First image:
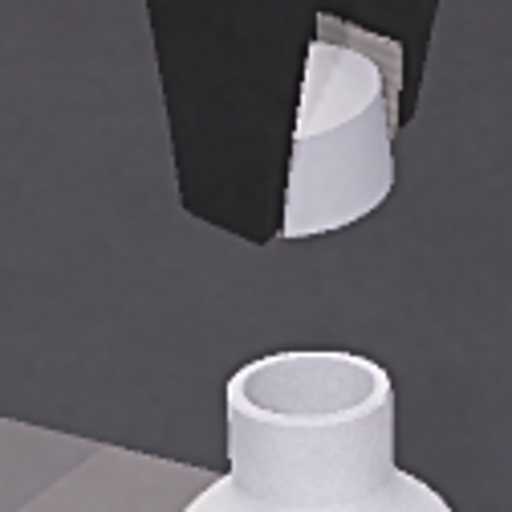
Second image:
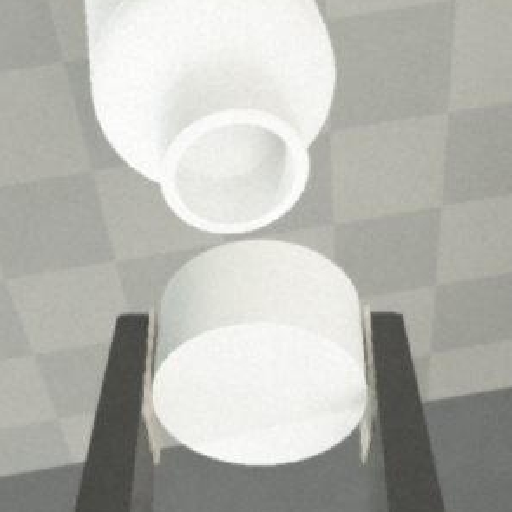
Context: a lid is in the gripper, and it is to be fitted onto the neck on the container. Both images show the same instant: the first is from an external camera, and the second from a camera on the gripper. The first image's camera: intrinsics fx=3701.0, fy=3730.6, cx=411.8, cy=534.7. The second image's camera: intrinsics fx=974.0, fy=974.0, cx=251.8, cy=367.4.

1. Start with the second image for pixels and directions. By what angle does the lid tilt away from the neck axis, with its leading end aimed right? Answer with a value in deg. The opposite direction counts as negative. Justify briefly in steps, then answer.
Leading end at (260, 315)
10 mm back along its center line: (259, 366)
If it were straight, that would be at (271, 366)
The difference has a component of 11.5 px left
At about 7.38 px/mm, that's 11.5 / 7.38 = 1.6 mm
Its tail end leans asin(1.6 / 10) = 9° that way, so its leading end points right
Answer: +9
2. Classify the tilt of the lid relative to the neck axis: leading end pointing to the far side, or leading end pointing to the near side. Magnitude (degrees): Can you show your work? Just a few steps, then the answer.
If it were straight, the lid would be seen about 45° from end-on
It's seen about 44° from end-on
Its tail end leans 45 - 44 = 1° to the near side, so its leading end points to the far side
Answer: Far side, 1°
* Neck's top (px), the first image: (309, 385)
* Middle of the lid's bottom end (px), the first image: (297, 186)
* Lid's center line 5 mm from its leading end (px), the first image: (292, 157)
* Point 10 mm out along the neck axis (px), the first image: (306, 325)
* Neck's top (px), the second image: (235, 176)
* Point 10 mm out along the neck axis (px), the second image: (244, 214)
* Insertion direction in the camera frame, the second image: [-0.15, -0.73, 0.67]
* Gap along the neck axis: 32.6 mm
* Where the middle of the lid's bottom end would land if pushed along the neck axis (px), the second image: (229, 177)
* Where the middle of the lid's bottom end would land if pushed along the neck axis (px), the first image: (305, 389)
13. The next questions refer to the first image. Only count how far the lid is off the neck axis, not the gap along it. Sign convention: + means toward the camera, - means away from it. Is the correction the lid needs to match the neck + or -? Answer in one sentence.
The correction is -.
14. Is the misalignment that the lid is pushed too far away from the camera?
No
